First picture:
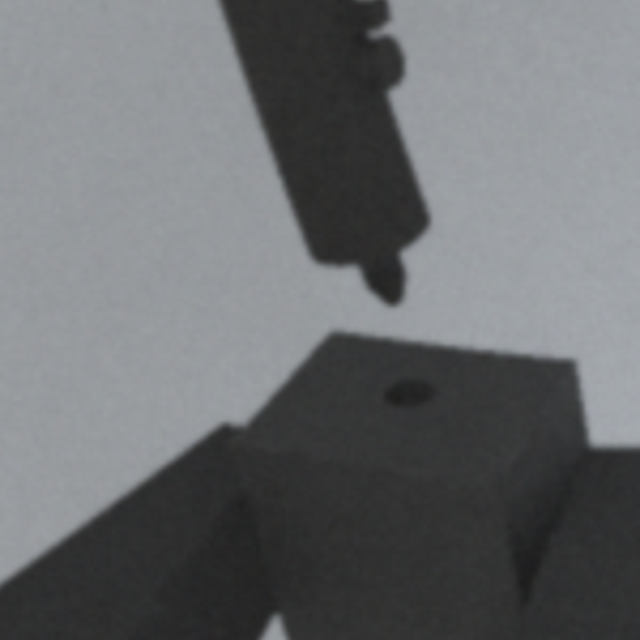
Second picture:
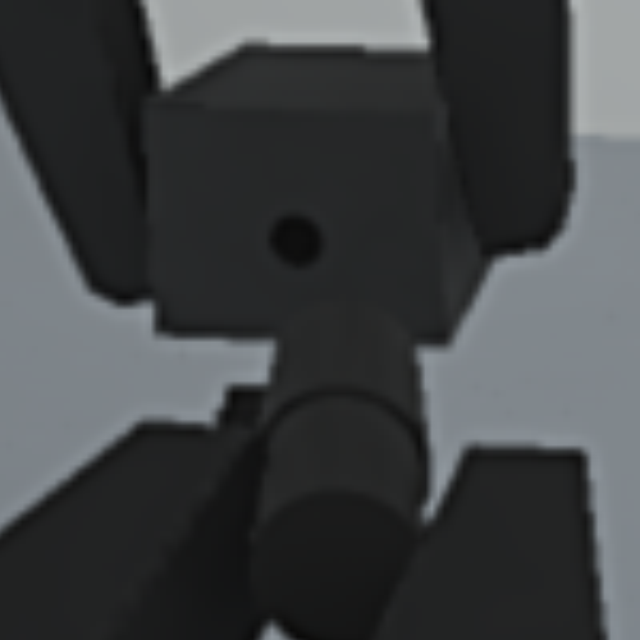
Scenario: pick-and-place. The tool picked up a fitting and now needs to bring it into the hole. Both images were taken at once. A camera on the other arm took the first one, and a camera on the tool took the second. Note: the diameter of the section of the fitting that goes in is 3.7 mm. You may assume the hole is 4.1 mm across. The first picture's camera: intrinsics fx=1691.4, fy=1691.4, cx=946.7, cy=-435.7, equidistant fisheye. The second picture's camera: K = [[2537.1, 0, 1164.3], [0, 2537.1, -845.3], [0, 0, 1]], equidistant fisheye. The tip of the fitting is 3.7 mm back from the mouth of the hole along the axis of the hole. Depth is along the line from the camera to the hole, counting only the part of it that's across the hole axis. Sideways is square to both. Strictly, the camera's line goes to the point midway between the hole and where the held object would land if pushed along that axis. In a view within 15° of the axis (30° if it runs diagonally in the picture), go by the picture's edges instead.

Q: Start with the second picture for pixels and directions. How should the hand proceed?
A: Swing the fitting's back end 9° to the left and 3° toward the bottom of the picture, pivoting on its tip. Shift the fitting 4.2 mm to the left and 7.5 mm toward the top of the picture. Then guide it straight in.
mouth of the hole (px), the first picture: (408, 394)
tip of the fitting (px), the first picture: (394, 302)
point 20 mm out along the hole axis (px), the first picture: (365, 167)
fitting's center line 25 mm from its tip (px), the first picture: (296, 24)
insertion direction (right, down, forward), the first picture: [0.05, 0.99, 0.10]
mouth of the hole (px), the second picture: (296, 241)
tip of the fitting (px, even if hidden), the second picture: (346, 354)
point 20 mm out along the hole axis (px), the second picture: (241, 299)
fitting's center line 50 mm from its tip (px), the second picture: (341, 532)
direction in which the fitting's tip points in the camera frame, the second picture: [-0.30, 0.27, 0.92]
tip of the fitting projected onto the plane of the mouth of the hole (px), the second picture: (355, 342)
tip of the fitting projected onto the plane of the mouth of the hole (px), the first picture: (402, 340)
